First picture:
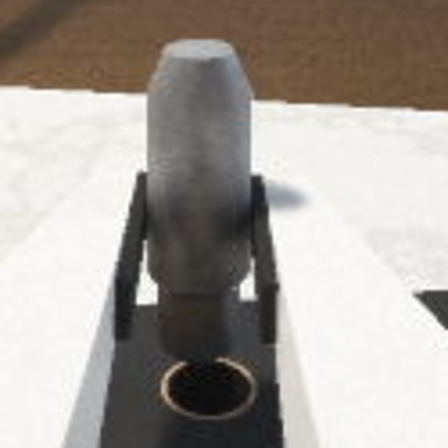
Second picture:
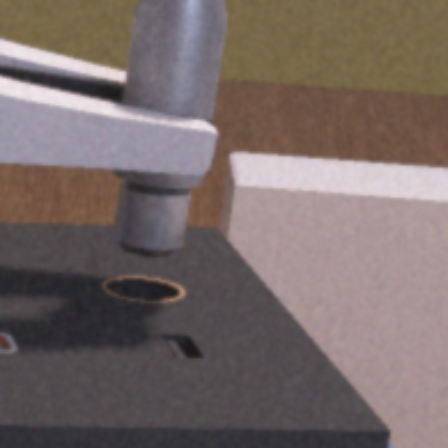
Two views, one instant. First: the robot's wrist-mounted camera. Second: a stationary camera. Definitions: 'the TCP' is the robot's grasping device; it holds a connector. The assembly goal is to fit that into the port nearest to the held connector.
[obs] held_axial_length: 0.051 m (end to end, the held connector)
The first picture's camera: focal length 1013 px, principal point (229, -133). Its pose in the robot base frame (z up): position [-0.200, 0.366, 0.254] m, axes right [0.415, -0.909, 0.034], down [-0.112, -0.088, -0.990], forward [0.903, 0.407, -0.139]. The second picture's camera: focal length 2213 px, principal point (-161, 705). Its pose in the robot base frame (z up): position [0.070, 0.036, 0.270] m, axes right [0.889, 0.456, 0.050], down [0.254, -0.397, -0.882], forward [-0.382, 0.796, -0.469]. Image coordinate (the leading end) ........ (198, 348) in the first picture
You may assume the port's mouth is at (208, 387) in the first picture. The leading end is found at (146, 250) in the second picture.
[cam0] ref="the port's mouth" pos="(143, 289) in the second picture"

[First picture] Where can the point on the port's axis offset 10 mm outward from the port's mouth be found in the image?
(210, 331)
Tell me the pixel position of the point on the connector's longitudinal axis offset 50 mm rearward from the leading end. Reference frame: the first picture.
(199, 52)
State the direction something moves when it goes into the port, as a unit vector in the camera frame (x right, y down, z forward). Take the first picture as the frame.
[-0.03, 0.99, 0.14]
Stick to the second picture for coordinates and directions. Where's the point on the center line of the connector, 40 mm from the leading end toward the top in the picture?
(178, 34)
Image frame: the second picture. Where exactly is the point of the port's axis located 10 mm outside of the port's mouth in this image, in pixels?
(149, 237)
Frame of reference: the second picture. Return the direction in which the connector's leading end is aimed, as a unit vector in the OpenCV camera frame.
[-0.08, 0.89, 0.44]
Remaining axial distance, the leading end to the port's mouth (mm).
7 mm
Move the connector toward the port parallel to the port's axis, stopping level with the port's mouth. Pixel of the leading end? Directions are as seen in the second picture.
(142, 286)
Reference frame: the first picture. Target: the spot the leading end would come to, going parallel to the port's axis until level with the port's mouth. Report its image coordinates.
(197, 387)
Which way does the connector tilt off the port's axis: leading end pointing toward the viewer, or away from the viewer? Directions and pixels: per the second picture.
toward
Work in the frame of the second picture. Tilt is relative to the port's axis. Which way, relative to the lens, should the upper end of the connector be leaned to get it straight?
Toward the lens
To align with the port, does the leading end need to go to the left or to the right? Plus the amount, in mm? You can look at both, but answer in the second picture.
0 mm
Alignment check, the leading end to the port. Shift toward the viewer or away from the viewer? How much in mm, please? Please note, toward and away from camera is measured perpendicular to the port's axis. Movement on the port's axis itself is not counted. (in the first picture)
0 mm
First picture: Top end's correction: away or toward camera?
toward
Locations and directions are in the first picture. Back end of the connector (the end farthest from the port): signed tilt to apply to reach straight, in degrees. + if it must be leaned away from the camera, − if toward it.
-1.8°
